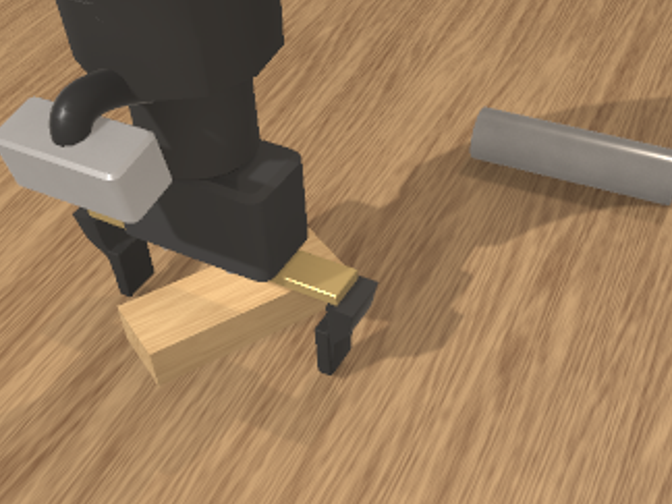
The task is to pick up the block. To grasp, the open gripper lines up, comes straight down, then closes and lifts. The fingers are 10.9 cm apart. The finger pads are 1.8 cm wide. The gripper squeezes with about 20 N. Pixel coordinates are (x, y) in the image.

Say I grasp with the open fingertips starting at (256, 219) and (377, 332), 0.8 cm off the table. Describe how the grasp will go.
It's held firmly, and lifts cleanly.
